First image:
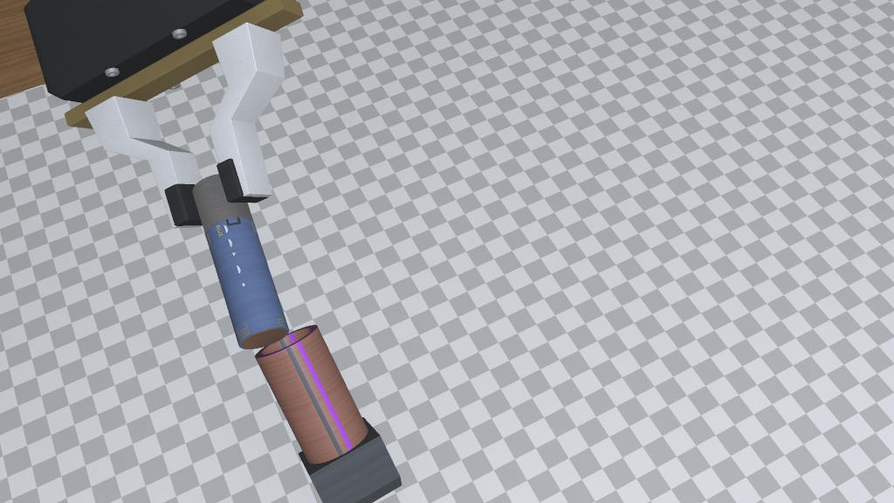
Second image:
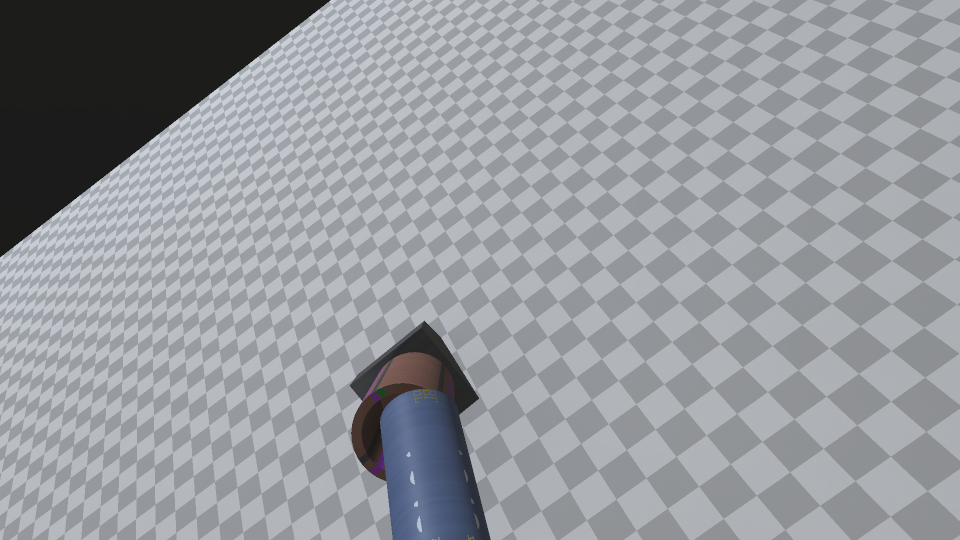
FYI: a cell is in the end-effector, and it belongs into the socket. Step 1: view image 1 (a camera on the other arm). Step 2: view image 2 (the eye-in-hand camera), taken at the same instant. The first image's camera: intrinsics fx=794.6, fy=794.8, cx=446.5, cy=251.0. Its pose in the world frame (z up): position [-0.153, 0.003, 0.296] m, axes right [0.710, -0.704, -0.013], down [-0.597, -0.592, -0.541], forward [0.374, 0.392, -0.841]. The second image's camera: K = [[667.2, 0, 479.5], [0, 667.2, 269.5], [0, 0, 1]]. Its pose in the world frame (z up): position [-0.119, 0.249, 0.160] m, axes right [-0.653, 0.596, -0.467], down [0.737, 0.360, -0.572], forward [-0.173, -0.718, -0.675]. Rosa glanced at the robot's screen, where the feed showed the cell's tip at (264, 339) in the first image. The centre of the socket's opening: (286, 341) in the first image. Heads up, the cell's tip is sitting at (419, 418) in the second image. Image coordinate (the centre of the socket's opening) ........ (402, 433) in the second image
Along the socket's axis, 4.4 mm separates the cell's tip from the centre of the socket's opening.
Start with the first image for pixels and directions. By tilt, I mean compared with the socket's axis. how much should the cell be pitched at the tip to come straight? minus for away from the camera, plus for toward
-28.8°
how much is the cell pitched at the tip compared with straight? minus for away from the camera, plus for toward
+28.8°
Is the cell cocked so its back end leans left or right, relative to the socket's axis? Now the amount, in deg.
8.1° right
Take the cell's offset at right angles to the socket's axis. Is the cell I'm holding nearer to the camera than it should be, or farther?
It's nearer than it should be.
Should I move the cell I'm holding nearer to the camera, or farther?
I should move it farther.
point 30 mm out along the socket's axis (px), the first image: (249, 266)
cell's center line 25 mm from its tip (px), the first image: (245, 277)
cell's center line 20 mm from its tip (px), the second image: (431, 484)
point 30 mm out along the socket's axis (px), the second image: (389, 478)
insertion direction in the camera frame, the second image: [-0.03, -0.05, 1.00]
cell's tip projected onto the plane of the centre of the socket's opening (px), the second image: (420, 413)
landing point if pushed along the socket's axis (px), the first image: (270, 349)
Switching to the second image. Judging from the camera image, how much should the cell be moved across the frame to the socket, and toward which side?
3.0 mm toward the left
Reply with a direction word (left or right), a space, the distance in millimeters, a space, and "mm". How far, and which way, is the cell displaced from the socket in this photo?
right 3.0 mm
